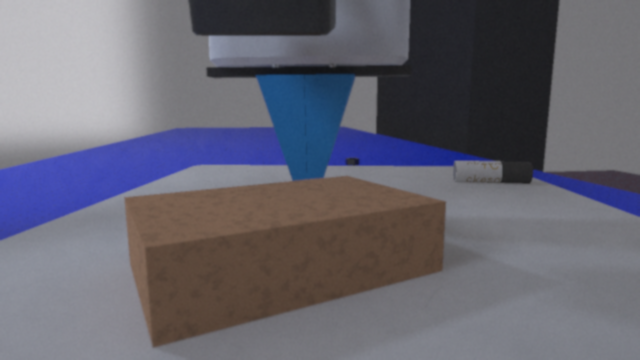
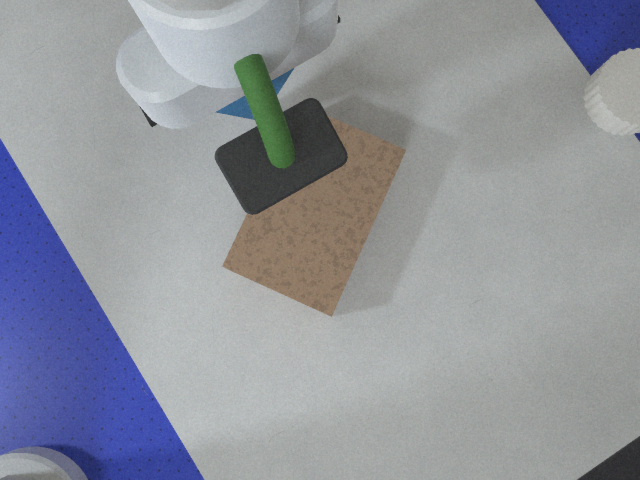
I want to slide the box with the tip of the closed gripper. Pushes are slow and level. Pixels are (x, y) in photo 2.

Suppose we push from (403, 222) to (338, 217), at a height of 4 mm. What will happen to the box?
It slides along with almost no turn.
